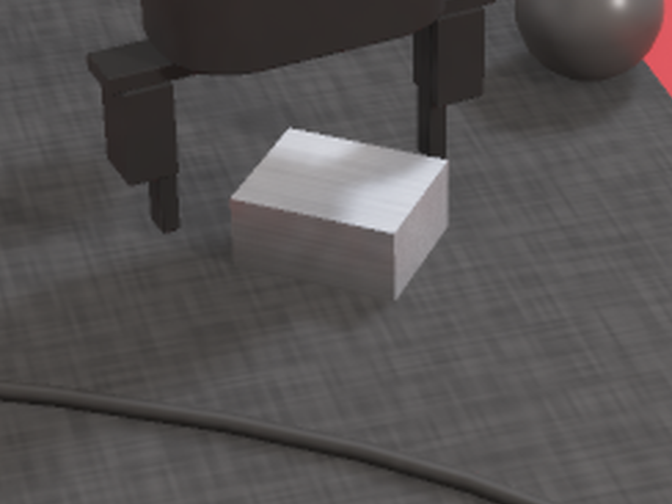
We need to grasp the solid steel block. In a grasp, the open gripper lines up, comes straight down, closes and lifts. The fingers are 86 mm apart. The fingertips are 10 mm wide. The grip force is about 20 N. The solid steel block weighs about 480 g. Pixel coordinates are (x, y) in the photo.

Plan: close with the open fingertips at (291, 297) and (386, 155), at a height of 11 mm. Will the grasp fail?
No
